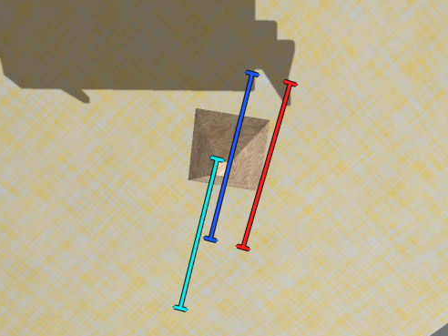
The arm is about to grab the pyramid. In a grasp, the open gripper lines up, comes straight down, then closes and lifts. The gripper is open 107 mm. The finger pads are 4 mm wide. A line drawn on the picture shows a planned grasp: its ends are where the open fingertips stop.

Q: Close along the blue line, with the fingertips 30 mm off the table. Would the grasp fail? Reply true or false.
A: false
